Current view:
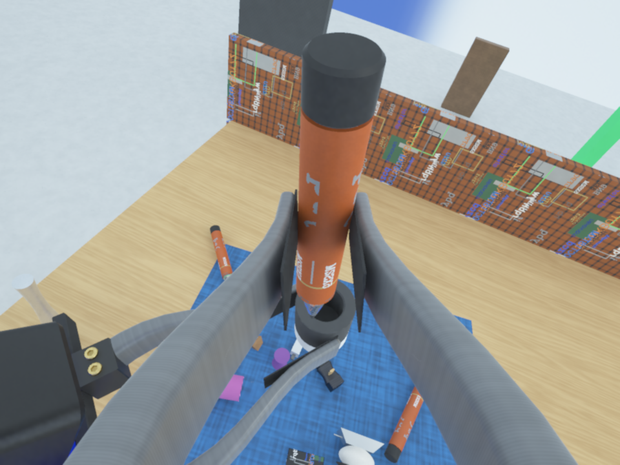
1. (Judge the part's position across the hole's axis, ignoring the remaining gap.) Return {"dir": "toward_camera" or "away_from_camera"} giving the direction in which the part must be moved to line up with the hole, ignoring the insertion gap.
{"dir": "away_from_camera"}
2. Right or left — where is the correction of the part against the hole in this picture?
Right
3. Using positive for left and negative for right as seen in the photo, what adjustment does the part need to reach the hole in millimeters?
-5.7 mm
